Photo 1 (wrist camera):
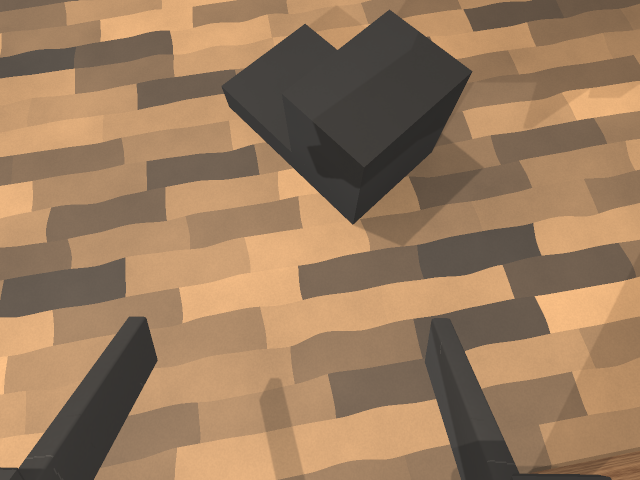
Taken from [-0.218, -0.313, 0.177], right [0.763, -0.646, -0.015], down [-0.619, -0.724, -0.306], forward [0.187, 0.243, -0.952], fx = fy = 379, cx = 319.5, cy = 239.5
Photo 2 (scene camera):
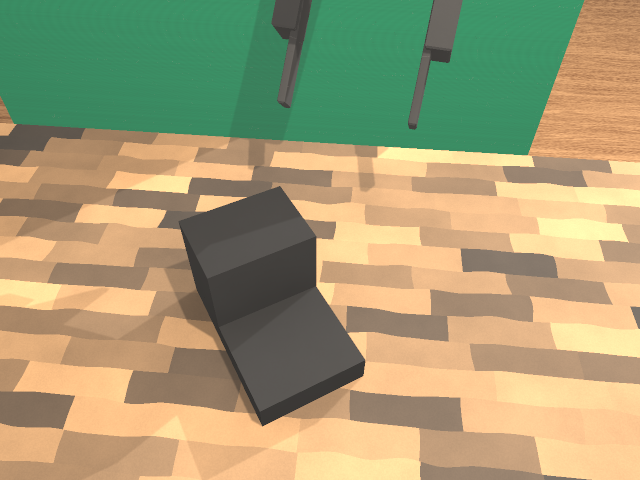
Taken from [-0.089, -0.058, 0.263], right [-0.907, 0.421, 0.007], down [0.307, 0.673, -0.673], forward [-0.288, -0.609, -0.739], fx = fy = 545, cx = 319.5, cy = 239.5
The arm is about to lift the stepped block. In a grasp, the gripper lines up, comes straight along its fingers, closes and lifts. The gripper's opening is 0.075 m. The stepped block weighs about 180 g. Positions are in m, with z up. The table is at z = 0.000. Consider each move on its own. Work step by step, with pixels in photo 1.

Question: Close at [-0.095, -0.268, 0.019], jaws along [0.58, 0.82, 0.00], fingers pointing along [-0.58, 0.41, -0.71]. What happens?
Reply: Open fingertips: [443, 54] and [474, 185]
Their height above the table: 0.019 m
Way in: clear.
Between the pads: nothing. They close 0.005 m short of it.
Answer: The fingers miss it, and close on air.

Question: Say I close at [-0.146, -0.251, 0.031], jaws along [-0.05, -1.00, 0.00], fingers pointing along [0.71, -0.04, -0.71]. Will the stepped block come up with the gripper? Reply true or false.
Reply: Open fingertips: [306, 83] and [414, 200]
Their height above the table: 0.031 m
Way in: clear.
The fingers overlap it by 0.036 m from their tips.
Width at the pads: 0.045 m
Once gripped, the pads press on it head-on.
Weight: about 180 g
Center of mass: [348, 118]
The pads can hold that.
Answer: true

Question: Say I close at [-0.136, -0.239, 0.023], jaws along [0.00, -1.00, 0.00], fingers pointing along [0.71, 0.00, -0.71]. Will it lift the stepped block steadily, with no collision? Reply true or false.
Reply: Open fingertips: [306, 71] and [411, 174]
Their height above the table: 0.023 m
Way in: clear.
The fingers overlap it by 0.048 m from their tips.
Width at the pads: 0.043 m
Once gripped, the pads press on it head-on.
Weight: about 180 g
Center of mass: [348, 118]
The pads can hold that.
Answer: true

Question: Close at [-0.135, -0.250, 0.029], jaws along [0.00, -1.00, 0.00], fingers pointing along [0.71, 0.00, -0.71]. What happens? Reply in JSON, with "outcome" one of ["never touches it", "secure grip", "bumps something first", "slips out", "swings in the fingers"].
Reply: Open fingertips: [321, 75] and [434, 183]
Their height above the table: 0.029 m
Way in: clear.
The fingers overlap it by 0.044 m from their tips.
Width at the pads: 0.045 m
Once gripped, the pads press on it head-on.
Weight: about 180 g
Center of mass: [348, 118]
The pads can hold that.
Answer: {"outcome": "secure grip"}

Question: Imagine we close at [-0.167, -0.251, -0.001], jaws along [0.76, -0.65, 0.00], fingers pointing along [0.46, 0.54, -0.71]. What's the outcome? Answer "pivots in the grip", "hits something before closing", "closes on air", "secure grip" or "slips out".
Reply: Open fingertips: [250, 197] and [396, 197]
Their height above the table: -0.001 m
Way in: a finger hits the table at [241, 215].
Answer: hits something before closing
